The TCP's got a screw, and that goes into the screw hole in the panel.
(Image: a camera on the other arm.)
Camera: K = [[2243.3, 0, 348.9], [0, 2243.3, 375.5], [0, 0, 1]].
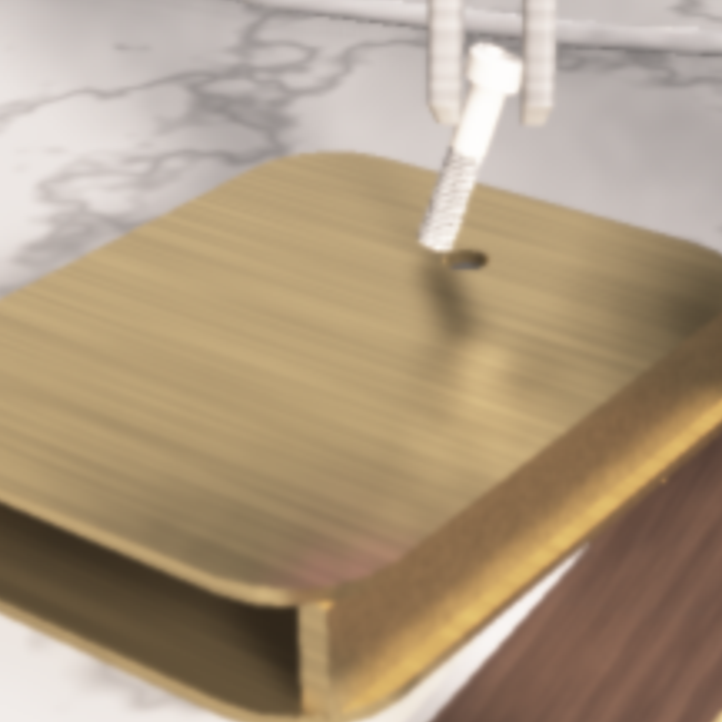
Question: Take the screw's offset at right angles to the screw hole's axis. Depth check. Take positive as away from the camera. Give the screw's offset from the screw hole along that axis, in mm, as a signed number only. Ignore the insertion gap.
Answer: +2
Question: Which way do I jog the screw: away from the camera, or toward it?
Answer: toward
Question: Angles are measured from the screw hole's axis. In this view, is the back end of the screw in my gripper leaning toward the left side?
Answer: No
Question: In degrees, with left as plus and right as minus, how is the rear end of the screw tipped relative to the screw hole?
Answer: -19°
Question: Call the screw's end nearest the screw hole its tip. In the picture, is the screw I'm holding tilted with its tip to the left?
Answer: Yes
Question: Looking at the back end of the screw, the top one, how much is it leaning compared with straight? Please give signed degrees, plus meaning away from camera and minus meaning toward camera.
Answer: +6°
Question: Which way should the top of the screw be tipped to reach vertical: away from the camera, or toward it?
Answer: toward
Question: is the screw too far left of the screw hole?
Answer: yes
